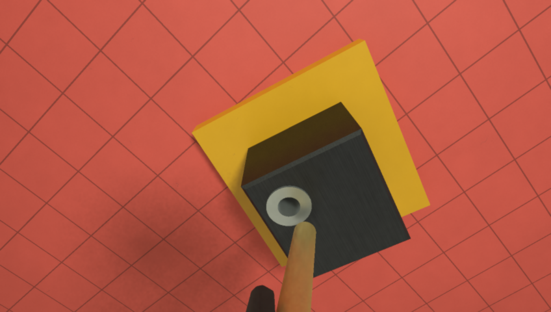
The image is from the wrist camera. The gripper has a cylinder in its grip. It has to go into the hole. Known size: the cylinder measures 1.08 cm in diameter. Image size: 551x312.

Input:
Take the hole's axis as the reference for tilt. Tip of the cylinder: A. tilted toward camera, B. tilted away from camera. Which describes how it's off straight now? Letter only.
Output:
B
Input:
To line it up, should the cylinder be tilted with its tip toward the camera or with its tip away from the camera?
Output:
Tilt it 12.8° with its tip toward the camera.
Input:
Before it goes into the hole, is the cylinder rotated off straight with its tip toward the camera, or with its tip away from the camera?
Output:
It's rotated with its tip away from the camera.
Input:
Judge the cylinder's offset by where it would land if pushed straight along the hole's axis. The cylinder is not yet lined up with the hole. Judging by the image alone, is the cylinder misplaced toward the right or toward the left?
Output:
Toward the right
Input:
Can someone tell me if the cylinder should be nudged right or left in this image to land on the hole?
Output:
It should be nudged left.
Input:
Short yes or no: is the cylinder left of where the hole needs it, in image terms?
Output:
No
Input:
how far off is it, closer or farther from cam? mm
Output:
farther, 10 mm
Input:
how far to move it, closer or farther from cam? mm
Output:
closer, 10 mm
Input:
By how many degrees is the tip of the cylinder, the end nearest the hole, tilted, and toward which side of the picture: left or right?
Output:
7.4° to the right
